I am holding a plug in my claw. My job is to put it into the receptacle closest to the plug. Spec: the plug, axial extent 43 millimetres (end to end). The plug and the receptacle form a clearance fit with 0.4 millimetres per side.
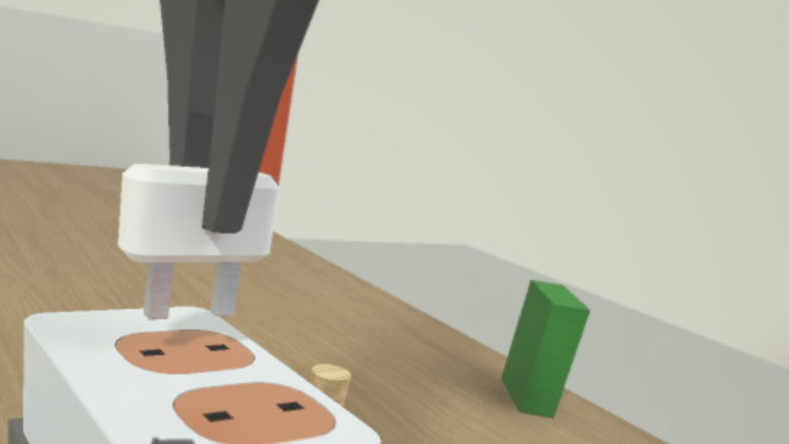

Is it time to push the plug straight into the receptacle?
Yes. It's lined up and straight, so push it straight in.
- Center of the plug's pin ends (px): (189, 316)
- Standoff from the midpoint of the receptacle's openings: 11.1 mm
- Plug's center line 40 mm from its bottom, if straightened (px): (204, 180)
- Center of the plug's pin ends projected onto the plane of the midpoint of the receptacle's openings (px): (186, 350)
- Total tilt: 0 degrees
